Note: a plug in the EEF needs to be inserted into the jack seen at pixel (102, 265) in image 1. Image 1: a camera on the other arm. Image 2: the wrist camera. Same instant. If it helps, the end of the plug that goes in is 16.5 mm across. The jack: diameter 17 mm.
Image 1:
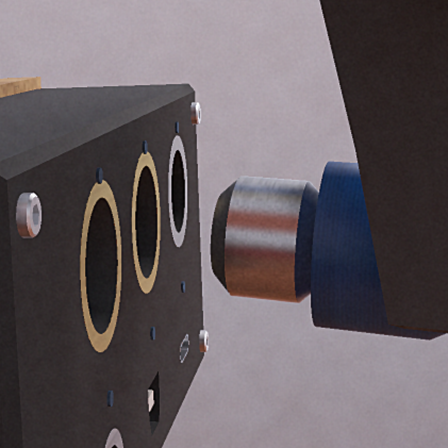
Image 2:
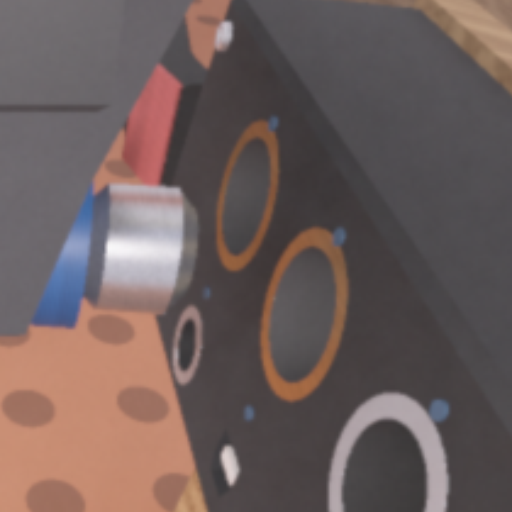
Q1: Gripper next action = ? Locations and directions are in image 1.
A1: Tilt the plug's rear end 5° up in the image and 4° farther from the camera, pivoting on its leading end. Move the plug 4 mm down in the image and 17 mm closer to the camera. Then push it straight in.
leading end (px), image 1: [220, 234]
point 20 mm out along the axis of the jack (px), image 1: [263, 266]
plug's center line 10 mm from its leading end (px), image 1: [292, 240]
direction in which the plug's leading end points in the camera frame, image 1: [-0.95, -0.07, 0.32]
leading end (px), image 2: [186, 253]
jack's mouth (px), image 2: [245, 197]
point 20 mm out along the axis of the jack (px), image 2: [114, 186]
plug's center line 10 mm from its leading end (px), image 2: [111, 248]
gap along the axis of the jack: 13 mm
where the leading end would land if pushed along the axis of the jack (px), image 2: [277, 261]
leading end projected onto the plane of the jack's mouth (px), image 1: [130, 234]

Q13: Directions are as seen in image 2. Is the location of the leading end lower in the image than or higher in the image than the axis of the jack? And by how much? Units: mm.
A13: 8 mm lower

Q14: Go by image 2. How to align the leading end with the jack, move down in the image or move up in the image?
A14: up
